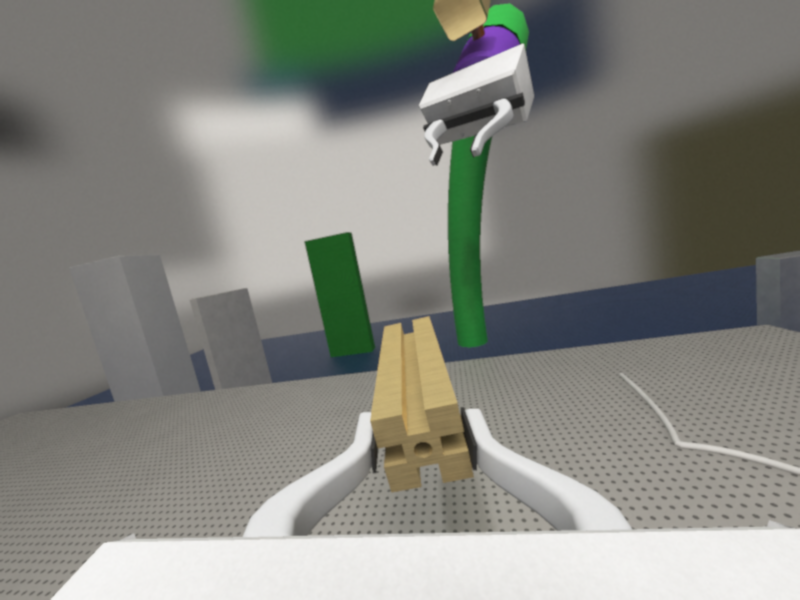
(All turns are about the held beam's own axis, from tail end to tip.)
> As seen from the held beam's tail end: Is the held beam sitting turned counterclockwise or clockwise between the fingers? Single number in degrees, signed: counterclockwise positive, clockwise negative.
+11
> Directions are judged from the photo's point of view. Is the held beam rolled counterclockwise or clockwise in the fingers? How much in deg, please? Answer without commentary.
11 degrees counterclockwise
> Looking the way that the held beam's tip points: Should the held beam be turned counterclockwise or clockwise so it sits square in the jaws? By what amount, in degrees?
11 degrees clockwise
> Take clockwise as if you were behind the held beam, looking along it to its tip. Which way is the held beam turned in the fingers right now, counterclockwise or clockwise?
counterclockwise
